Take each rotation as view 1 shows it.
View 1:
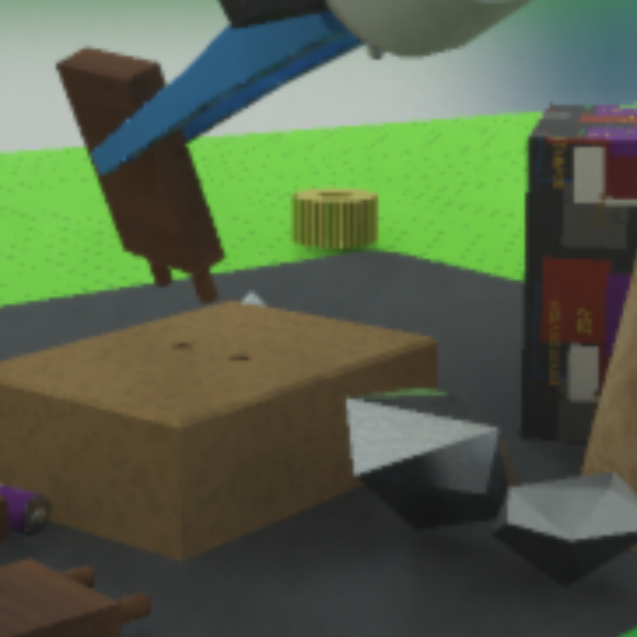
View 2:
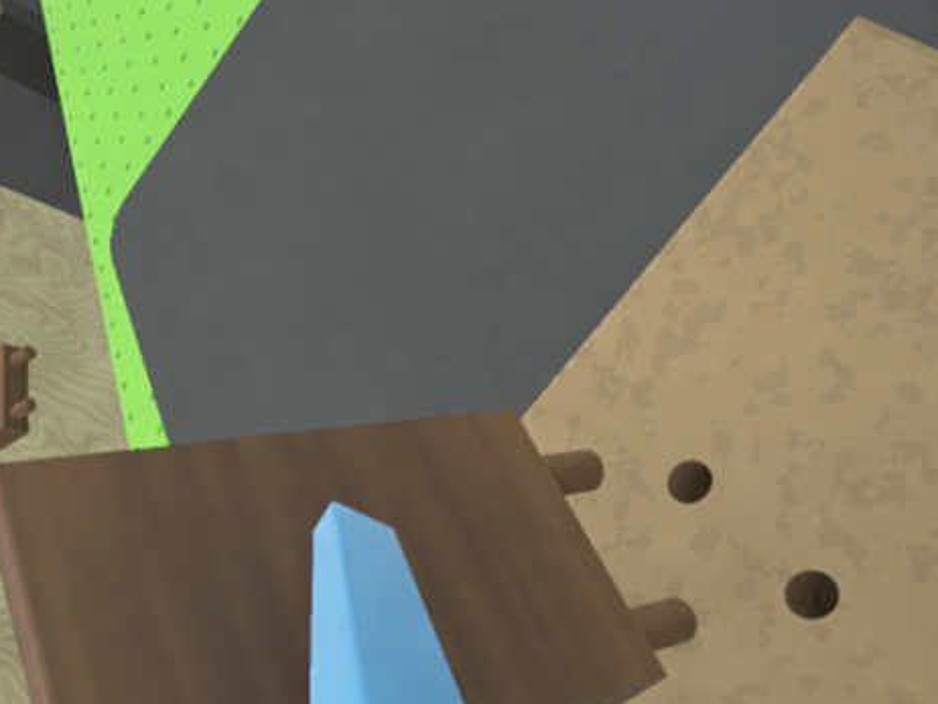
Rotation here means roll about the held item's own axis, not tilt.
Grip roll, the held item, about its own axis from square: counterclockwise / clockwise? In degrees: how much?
18° clockwise
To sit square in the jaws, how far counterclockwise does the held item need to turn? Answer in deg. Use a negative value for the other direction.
18
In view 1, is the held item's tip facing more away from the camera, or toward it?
Away
